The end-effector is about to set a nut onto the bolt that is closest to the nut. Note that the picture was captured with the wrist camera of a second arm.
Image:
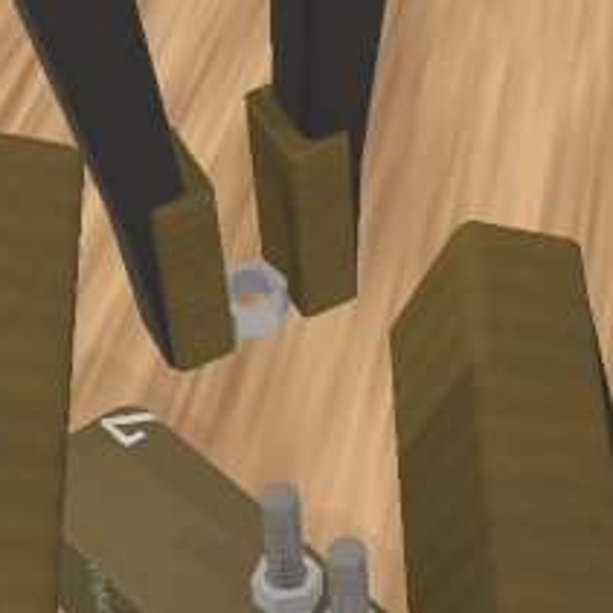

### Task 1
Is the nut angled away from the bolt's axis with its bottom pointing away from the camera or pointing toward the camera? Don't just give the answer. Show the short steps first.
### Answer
Bottom at (252, 310)
10 mm back along its center line: (246, 264)
If it were straight, that would be at (247, 254)
The difference has a component of 9.0 px toward the camera
At about 4.46 px/mm, that's 9.0 / 4.46 = 2.0 mm
Its upper end leans asin(2.0 / 10) = 12° that way, so its bottom points away from the camera
=> Away

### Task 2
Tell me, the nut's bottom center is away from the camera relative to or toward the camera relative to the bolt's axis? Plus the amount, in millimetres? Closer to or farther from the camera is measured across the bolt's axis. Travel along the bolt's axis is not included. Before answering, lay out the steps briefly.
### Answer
Bottom at (252, 310), bolt at (279, 494)
Gap along the axis ≈ 32.9 mm
Pushed straight on, it lands at (266, 479)
Its miss has a component of 16.0 px away from the camera
Scale that way ≈ 4.74 px/mm
Offset = 16.0 / 4.74 = 3.4 mm
=> Away, 3.4 mm
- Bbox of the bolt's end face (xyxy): [260, 480, 299, 508]
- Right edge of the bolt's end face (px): (299, 492)
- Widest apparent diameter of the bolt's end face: 39 px
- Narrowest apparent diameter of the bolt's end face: 27 px
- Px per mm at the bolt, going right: 6.7
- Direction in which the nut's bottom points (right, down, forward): [0.08, 0.67, 0.74]
